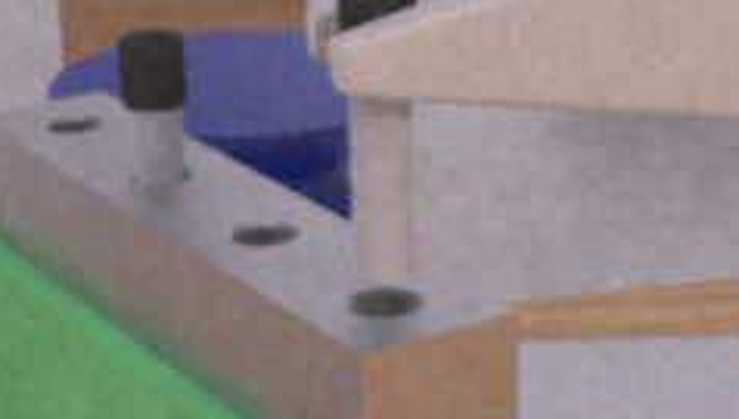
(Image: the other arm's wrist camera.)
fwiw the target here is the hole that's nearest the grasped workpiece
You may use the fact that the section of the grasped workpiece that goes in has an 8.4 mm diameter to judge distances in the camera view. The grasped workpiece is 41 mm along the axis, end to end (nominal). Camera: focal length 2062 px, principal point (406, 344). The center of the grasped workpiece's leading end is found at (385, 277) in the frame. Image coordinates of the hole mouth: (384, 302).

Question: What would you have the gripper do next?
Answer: It's lined up and straight, so guide it straight in.
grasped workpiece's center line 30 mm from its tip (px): (379, 66)
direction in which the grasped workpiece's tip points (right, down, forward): [0.02, 0.92, 0.39]
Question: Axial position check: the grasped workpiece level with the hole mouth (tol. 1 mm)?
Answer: no
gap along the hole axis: 0.38 cm
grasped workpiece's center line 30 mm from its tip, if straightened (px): (379, 67)
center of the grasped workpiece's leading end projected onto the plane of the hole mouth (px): (386, 302)
